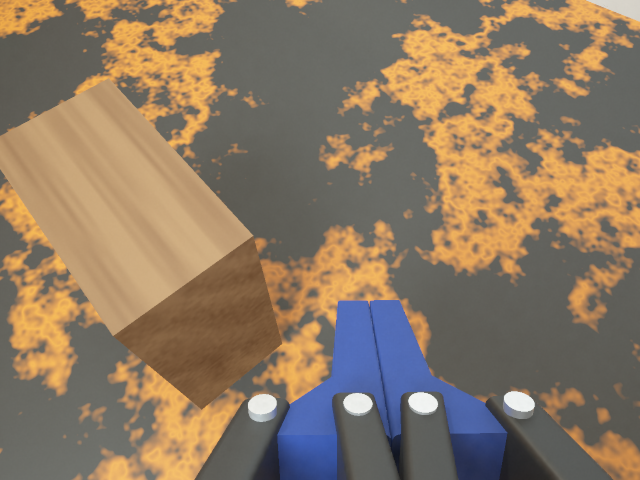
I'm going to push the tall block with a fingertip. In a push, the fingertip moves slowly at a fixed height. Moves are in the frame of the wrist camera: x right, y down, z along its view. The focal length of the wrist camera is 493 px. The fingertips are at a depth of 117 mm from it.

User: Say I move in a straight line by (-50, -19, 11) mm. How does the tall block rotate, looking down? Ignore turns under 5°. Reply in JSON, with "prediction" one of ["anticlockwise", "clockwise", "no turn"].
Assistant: {"prediction": "no turn"}

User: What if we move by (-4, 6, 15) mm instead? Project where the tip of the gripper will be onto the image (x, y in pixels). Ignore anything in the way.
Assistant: (345, 347)

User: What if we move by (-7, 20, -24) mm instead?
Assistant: (345, 464)

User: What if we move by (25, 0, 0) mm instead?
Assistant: (475, 334)

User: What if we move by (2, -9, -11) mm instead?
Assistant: (383, 303)

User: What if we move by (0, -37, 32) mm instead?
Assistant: (357, 189)

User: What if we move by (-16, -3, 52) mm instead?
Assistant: (307, 296)

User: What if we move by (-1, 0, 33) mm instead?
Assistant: (355, 313)
